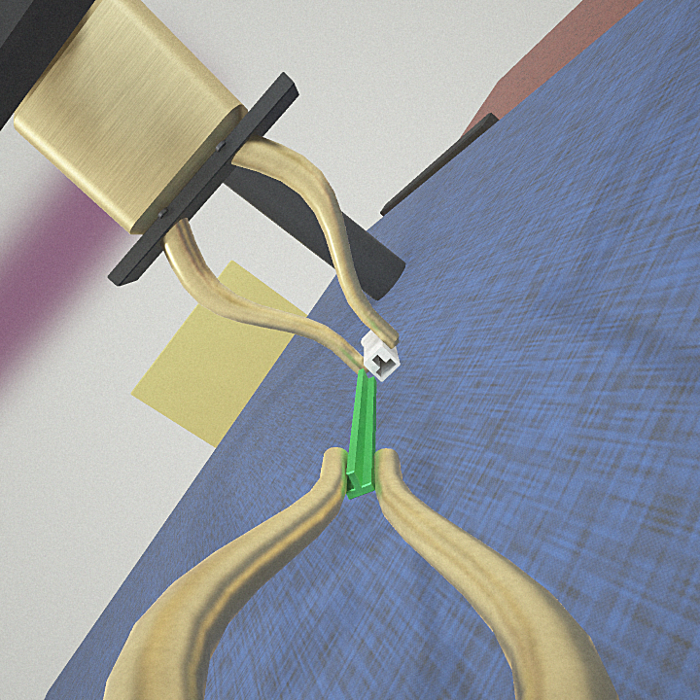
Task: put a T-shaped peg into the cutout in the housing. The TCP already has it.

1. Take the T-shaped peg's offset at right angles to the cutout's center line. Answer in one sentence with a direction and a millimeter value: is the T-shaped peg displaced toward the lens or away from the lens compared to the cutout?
It is displaced 5 mm away from the lens.

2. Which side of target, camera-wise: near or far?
Far.

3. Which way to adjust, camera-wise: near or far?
Near.

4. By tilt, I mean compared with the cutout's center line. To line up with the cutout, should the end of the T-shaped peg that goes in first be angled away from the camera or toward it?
away

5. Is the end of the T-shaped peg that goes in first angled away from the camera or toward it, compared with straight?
toward

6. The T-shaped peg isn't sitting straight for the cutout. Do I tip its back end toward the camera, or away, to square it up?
Toward

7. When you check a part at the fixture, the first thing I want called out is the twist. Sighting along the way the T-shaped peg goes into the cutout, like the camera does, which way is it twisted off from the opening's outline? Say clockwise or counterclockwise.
clockwise

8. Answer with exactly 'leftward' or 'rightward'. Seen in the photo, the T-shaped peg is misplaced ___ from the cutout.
leftward

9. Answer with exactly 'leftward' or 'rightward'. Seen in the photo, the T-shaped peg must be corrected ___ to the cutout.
rightward
